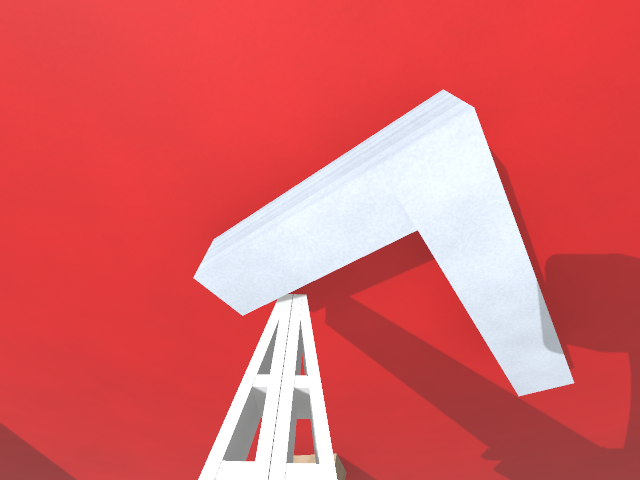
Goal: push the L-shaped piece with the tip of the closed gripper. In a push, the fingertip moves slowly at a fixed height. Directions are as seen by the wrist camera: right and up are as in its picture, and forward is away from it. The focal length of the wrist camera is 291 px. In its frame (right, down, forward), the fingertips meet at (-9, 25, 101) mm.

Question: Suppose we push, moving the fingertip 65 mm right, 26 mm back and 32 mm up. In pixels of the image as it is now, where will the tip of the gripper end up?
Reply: (536, 211)

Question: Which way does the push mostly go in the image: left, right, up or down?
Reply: right

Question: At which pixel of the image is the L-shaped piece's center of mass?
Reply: (432, 268)

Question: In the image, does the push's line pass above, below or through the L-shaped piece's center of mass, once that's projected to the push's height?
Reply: Above it

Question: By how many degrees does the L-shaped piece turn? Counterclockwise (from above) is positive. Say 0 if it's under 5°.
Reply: -24
